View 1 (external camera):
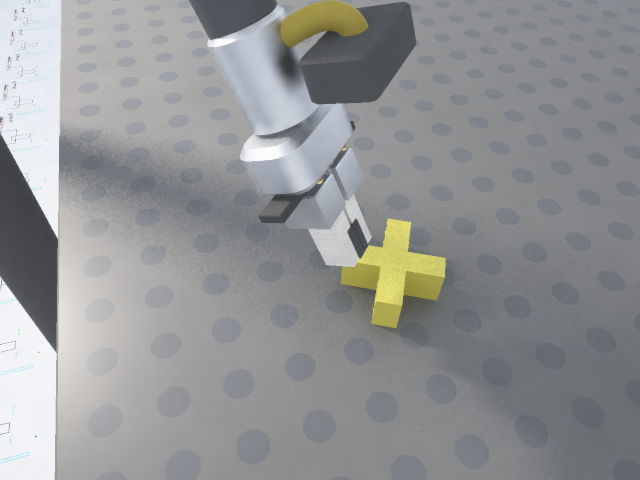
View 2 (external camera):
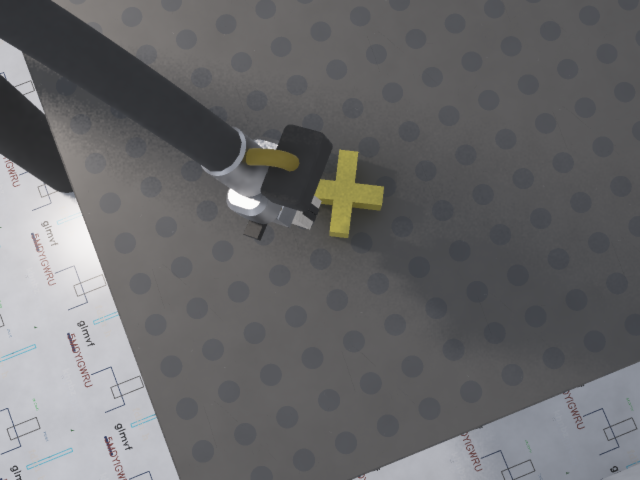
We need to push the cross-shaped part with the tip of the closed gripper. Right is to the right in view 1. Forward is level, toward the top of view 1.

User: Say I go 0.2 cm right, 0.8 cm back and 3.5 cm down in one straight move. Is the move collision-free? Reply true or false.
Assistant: true
